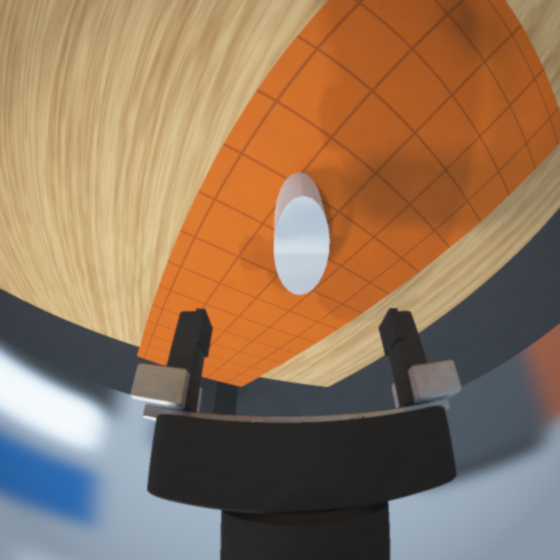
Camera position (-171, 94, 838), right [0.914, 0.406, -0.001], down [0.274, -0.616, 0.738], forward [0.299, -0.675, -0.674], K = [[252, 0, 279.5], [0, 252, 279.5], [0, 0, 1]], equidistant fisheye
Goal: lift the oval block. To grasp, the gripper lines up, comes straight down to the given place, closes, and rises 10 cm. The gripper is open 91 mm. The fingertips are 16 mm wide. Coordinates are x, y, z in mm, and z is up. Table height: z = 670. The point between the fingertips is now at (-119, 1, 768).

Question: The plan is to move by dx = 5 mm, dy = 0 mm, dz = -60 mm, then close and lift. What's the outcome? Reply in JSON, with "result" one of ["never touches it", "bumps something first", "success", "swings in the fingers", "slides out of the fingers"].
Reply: {"result": "never touches it"}

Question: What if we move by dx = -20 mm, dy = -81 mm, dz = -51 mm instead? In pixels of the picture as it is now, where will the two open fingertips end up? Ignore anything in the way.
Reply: (180, 310) and (284, 312)

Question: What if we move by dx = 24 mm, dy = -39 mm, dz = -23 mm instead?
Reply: (237, 327) and (364, 326)

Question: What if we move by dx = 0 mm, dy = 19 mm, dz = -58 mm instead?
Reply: (234, 223) and (377, 226)

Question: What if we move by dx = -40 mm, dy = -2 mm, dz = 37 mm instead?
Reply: (111, 364) and (325, 379)

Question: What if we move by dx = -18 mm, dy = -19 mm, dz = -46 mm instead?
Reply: (190, 268) and (326, 268)

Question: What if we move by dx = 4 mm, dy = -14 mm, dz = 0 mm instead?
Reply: (212, 332) and (372, 332)

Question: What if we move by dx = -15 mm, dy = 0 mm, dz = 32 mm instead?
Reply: (167, 368) and (374, 371)

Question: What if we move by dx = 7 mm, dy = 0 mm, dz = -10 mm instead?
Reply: (225, 306) and (387, 306)
